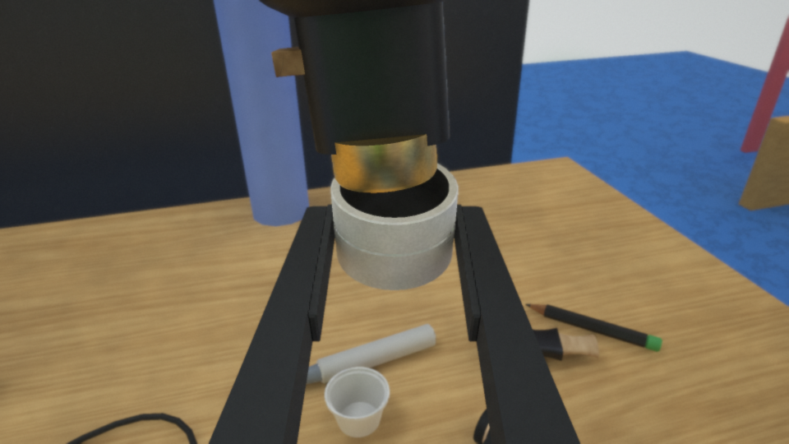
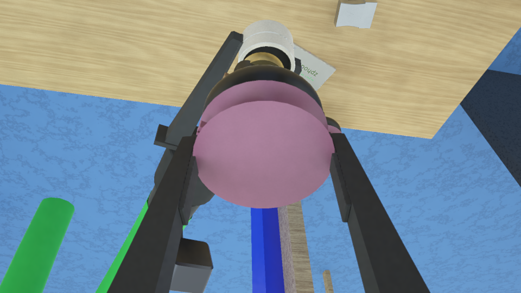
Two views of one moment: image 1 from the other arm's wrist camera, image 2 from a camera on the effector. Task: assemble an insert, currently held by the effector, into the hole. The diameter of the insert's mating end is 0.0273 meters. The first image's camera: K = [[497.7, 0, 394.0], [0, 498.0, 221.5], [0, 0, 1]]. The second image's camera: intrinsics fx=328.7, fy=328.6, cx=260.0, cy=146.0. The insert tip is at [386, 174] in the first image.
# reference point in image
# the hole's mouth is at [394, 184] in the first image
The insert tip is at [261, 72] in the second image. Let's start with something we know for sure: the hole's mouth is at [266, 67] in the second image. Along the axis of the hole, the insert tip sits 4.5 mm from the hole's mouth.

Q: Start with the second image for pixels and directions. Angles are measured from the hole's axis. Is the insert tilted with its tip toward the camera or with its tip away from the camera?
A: It's tilted 14° with its tip away from the camera.

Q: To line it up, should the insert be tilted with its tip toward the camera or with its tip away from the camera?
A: Tilt it 14° with its tip toward the camera.

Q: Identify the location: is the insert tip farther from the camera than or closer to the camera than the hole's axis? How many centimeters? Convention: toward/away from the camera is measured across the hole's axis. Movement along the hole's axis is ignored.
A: 0.07 cm farther

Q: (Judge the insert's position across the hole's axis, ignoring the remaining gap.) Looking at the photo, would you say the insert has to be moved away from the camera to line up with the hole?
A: No

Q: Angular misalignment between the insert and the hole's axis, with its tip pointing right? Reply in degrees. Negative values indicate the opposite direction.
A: -1

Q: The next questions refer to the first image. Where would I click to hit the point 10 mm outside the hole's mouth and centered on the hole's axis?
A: [394, 152]

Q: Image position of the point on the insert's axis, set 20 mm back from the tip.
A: [378, 98]

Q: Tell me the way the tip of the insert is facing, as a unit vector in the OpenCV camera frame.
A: [0.10, 0.91, 0.41]

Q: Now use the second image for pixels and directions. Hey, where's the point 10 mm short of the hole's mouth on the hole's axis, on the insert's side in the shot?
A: [266, 78]

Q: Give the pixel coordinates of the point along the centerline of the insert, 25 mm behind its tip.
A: [262, 93]

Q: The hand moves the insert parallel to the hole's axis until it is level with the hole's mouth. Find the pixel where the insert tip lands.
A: [261, 68]

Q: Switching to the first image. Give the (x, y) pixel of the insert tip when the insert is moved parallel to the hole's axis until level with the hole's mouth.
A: [386, 188]

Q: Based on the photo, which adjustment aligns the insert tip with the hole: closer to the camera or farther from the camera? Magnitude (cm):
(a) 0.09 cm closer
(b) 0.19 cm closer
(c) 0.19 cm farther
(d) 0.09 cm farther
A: c

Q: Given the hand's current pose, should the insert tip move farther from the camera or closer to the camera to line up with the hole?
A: farther

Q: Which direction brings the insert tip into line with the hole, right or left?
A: right

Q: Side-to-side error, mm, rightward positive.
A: -2.2 mm
